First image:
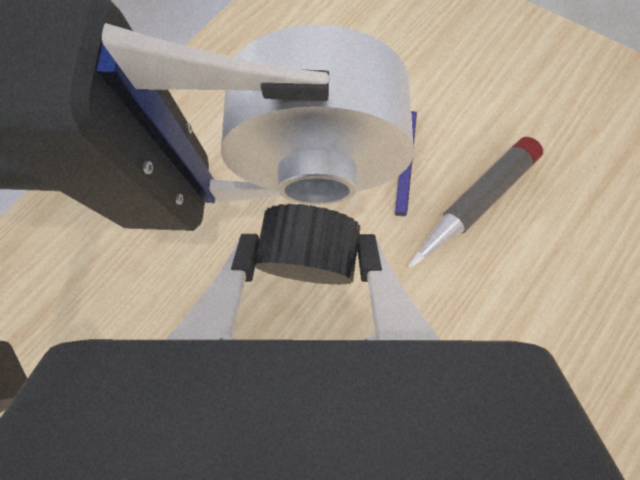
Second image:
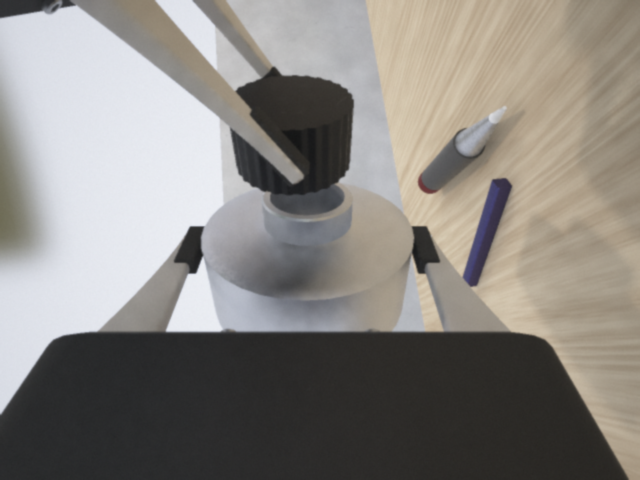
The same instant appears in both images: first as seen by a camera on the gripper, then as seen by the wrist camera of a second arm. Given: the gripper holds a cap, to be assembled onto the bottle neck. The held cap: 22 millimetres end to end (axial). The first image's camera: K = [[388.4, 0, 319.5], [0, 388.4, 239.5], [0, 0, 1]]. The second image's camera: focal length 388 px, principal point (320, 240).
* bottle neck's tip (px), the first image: (317, 191)
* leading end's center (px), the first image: (312, 221)
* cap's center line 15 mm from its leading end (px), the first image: (306, 257)
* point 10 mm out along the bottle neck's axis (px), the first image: (317, 214)
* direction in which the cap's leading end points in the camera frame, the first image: [0.15, -0.96, 0.25]
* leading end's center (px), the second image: (293, 161)
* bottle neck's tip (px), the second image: (307, 195)
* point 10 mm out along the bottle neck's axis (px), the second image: (306, 170)
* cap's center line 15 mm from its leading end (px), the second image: (291, 120)
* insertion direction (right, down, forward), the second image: [0.00, 0.82, 0.58]
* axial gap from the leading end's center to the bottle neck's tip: 14.4 mm
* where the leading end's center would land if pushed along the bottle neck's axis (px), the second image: (295, 198)
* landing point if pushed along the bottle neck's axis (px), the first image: (312, 187)
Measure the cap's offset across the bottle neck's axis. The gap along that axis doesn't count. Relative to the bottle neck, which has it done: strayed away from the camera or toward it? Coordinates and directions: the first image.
toward
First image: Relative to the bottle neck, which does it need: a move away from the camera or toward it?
away
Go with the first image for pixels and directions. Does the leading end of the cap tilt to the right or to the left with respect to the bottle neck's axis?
right
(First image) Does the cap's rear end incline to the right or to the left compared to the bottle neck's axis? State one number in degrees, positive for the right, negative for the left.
-9
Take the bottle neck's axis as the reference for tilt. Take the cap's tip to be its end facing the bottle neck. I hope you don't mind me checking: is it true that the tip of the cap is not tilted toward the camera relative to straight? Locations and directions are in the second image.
Yes
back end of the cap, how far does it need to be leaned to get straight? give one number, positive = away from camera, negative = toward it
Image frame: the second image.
+9°
